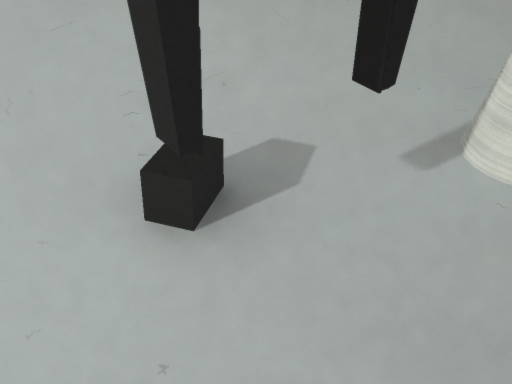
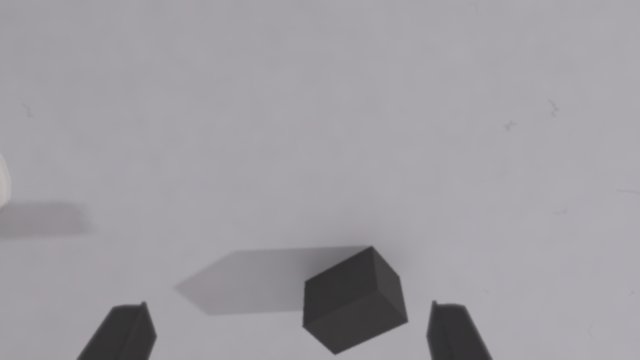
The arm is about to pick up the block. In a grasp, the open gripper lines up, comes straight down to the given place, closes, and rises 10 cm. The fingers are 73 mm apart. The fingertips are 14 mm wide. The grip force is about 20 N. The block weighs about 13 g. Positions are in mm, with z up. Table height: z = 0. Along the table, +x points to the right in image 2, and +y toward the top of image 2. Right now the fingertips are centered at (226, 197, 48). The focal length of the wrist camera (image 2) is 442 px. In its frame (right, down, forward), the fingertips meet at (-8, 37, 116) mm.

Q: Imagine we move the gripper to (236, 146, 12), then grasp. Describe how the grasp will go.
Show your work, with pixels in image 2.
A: Open fingertips: (234, 330) and (419, 330)
Their height above the table: 12 mm
Way in: clear.
The fingers overlap it by 11 mm from their tips.
They meet a corner or a slope.
That's too steep for friction to hold.
Answer: It slips out as the fingers close.
